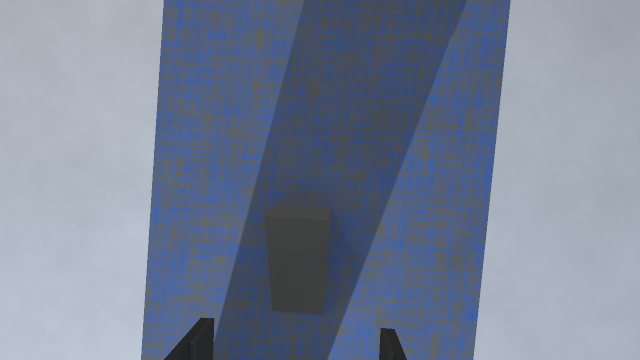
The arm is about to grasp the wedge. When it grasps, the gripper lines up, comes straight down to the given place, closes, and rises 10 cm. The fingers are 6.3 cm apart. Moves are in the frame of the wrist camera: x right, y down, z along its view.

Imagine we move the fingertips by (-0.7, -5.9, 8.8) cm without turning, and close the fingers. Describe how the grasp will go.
The fingers miss it, and close on air.

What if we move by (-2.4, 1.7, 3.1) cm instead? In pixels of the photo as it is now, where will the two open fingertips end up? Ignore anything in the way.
(188, 344) and (317, 352)

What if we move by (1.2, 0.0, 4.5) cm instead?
(265, 298) and (384, 305)

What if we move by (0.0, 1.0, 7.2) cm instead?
(254, 296) and (355, 302)

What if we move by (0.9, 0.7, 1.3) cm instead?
(244, 344) and (393, 353)
